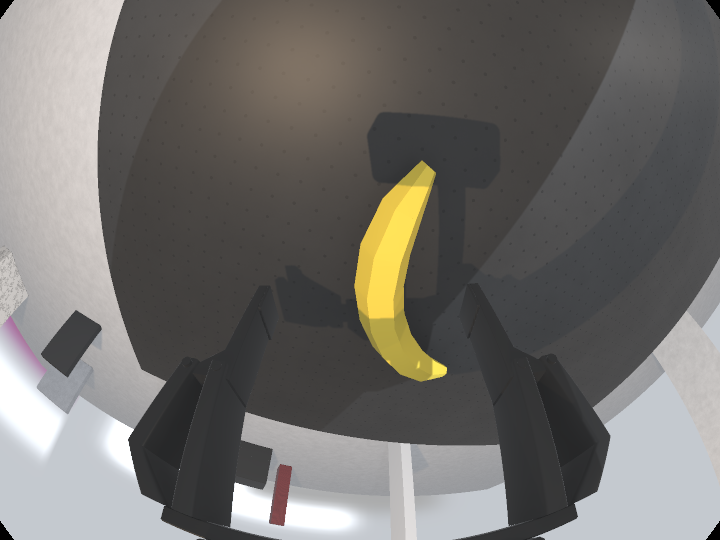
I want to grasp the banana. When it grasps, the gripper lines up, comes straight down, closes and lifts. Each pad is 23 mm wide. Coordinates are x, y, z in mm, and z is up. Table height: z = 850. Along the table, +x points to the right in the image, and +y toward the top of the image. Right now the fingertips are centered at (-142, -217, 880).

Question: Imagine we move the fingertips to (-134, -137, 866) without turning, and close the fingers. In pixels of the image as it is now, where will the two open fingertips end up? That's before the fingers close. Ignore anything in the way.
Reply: (276, 144) and (498, 146)

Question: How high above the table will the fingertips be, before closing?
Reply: 16 mm

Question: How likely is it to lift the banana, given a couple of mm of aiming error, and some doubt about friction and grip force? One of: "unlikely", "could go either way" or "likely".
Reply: unlikely
